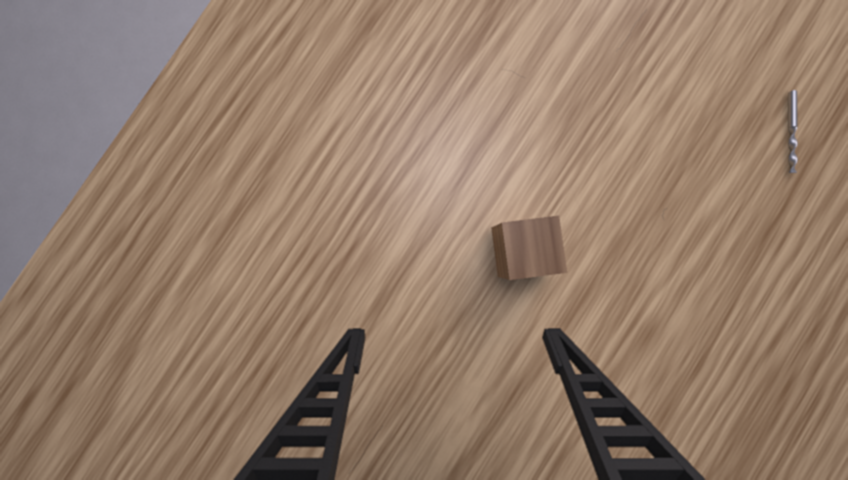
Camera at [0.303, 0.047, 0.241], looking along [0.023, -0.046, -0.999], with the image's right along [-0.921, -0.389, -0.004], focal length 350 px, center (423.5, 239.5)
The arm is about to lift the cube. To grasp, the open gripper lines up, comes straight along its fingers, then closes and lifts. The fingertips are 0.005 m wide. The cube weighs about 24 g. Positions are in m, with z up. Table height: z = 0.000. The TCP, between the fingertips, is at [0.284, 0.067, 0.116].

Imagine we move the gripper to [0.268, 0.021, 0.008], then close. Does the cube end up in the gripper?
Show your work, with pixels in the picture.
Open fingertips: [441, 242] and [535, 242]
Their height above the table: 0.008 m
Way in: a finger hits the cube at [550, 274].
Answer: No

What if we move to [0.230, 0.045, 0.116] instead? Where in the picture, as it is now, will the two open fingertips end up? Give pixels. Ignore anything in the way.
[531, 335] and [709, 335]

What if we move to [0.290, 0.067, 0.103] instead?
[356, 319] and [516, 319]

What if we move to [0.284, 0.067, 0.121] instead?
[363, 335] and [547, 335]

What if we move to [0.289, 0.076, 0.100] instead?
[351, 340] and [508, 340]
